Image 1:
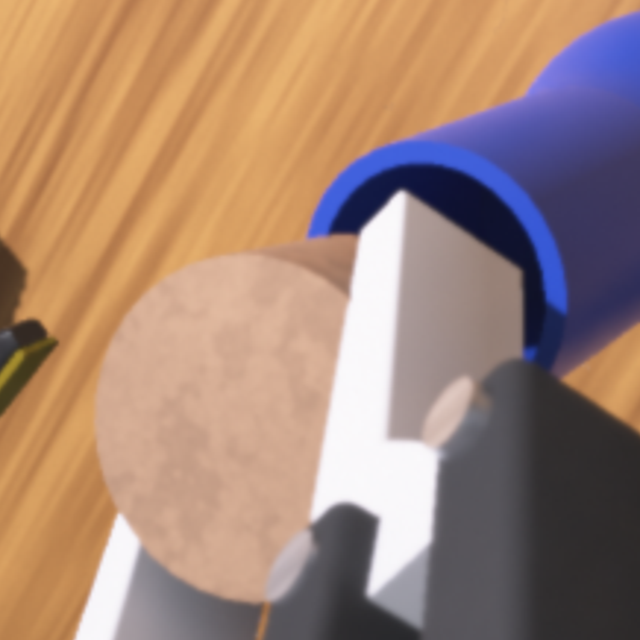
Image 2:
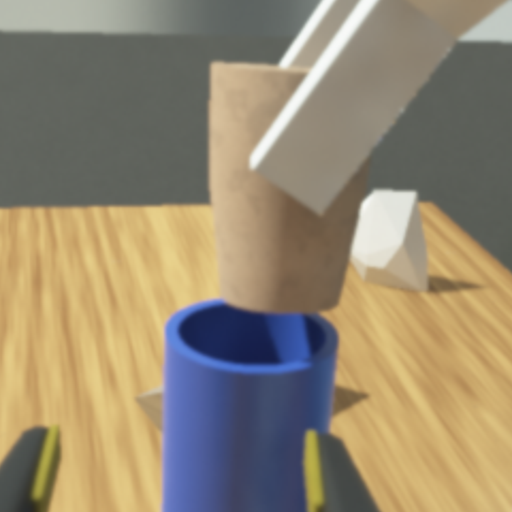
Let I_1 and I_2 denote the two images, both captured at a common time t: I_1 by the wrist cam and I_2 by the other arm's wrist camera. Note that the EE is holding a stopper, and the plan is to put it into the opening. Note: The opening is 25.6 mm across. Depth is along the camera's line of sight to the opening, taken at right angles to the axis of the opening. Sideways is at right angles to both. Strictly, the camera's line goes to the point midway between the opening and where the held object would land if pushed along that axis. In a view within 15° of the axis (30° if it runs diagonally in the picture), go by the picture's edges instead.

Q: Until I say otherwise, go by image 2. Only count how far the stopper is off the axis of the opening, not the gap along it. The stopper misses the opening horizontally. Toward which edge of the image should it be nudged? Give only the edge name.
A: left
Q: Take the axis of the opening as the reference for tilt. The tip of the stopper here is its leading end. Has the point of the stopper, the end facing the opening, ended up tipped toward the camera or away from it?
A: Toward the camera
